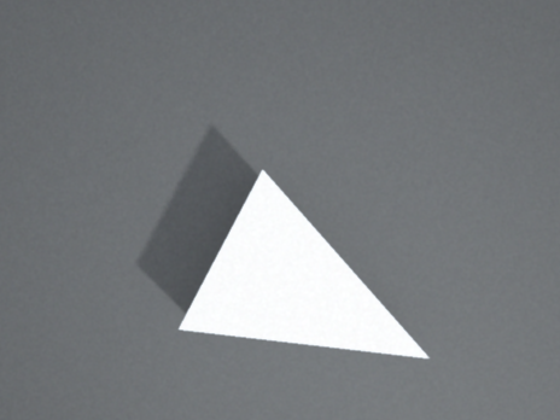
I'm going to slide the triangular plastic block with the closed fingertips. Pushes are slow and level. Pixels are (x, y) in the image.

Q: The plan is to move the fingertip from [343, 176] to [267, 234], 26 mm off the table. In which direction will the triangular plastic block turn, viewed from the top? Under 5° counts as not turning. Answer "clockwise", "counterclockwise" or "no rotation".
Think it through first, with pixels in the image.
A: In the image, it goes mostly left.
The center of mass is at [287, 282].
The push's line passes above the center of mass.
Pushing left, above the center of mass, turns it counterclockwise.
Answer: counterclockwise
